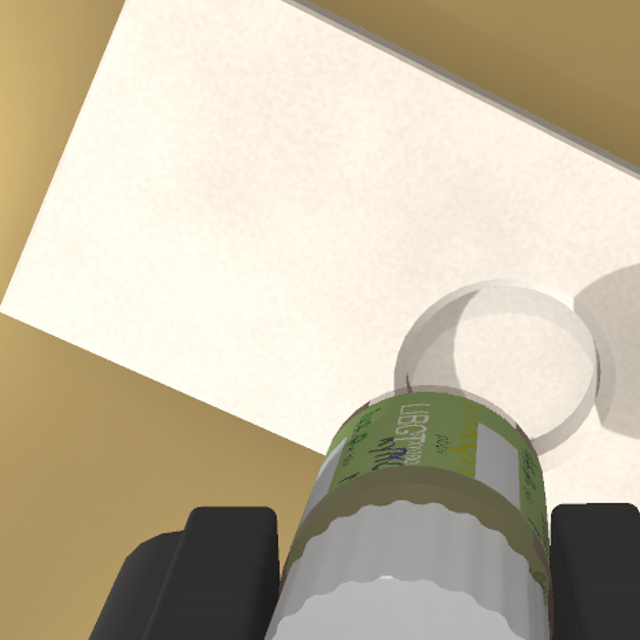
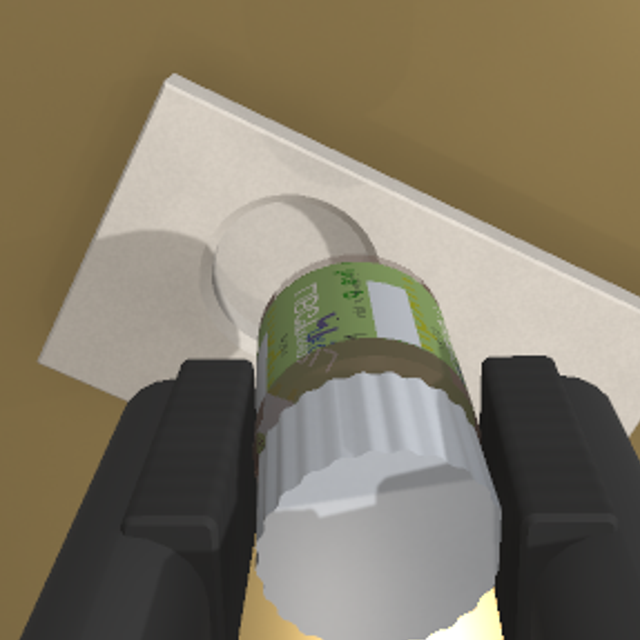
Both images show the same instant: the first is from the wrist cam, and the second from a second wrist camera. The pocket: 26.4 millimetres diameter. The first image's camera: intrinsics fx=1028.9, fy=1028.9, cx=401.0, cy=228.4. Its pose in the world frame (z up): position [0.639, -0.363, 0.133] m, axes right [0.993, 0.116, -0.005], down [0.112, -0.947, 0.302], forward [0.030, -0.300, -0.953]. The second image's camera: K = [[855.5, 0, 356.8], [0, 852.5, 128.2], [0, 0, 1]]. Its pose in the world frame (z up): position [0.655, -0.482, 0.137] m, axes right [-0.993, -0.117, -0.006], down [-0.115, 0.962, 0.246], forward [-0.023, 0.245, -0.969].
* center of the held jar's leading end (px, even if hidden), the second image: (350, 329)
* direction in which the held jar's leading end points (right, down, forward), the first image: [0.10, -0.23, 0.97]
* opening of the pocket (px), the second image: (290, 280)
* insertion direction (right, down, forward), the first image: [0.00, -0.30, 0.95]
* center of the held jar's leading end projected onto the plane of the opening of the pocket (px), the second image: (352, 268)
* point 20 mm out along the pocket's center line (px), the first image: (520, 459)

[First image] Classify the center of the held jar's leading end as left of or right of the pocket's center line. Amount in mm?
left, 10.3 mm

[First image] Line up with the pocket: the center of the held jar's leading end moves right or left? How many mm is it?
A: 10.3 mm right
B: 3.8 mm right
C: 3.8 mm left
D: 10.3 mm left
A
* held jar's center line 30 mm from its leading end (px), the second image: (372, 483)
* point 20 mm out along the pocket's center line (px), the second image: (278, 340)
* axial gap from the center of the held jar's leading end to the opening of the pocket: 21.2 mm

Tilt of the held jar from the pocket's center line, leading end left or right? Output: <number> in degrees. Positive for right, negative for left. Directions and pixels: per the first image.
+5

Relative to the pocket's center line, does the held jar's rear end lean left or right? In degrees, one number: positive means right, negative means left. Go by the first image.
-5
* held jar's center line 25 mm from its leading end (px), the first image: (415, 607)
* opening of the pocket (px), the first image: (504, 382)

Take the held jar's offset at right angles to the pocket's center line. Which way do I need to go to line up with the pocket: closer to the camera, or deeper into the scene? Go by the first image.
Closer to the camera.

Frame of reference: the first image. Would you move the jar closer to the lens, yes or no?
Yes
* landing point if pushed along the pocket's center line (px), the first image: (429, 397)
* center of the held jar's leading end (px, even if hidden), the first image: (433, 481)

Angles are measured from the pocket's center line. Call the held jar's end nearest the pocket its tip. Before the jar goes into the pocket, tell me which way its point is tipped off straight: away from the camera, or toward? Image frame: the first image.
Away

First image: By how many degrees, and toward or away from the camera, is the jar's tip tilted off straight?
5 degrees, away from the camera.

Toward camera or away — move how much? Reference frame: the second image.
3.4 mm away from the camera.

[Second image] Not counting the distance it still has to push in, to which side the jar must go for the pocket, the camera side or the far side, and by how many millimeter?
To the far side, 3.4 mm.
